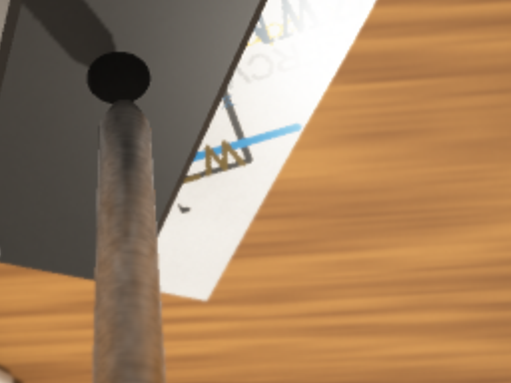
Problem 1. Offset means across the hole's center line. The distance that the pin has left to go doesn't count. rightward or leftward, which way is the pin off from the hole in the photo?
rightward

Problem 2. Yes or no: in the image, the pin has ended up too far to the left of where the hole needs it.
No

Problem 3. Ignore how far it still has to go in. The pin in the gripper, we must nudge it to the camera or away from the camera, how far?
To the camera, 1.1 mm.

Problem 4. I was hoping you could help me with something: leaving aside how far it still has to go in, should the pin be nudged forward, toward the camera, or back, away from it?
forward

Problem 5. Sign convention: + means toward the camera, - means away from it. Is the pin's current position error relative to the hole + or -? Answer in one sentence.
The error is -.
